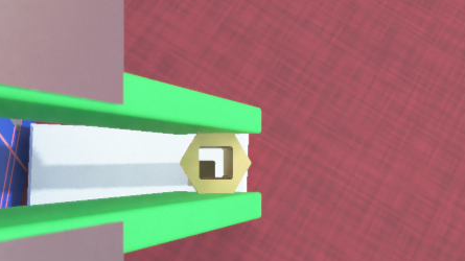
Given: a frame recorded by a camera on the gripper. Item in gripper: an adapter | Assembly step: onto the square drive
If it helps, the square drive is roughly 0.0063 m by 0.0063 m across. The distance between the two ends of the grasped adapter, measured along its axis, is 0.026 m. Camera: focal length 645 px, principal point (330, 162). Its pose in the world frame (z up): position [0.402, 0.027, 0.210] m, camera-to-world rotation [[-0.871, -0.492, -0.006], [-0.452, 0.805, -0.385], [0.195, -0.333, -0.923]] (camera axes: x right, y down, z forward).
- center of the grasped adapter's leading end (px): (208, 162)
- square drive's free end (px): (201, 173)
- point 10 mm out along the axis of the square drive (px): (201, 173)
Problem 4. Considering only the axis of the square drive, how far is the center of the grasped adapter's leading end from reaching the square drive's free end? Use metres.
Hard to tell from nearly end-on: probably 0.0000 to 0.0060 m. A side view would help.
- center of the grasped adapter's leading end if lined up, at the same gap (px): (201, 173)
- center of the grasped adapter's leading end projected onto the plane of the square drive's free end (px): (208, 162)
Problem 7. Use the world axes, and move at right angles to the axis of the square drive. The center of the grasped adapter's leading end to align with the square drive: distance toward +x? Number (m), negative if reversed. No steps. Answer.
0.0002
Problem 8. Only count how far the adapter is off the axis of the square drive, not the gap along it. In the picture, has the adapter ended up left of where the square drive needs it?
No
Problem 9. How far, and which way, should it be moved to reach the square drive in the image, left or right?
1.7 mm left
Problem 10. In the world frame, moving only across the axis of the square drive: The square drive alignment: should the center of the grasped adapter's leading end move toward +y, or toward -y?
+y
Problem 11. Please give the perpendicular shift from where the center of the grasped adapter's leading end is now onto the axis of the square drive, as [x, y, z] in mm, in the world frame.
[0.2, 2.9, -0.8]
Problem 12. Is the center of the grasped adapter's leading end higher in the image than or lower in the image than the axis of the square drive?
higher
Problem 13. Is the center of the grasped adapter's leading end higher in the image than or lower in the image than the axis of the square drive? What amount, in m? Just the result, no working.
0.0025 m higher
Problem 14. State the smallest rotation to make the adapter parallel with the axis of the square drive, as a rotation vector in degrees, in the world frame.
[0, 3, -1]
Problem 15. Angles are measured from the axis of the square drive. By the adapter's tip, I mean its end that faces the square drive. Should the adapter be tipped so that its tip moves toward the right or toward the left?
Its tip should move toward the right.
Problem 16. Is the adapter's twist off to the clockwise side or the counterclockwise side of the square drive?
counterclockwise
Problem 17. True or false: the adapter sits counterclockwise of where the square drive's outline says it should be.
True.
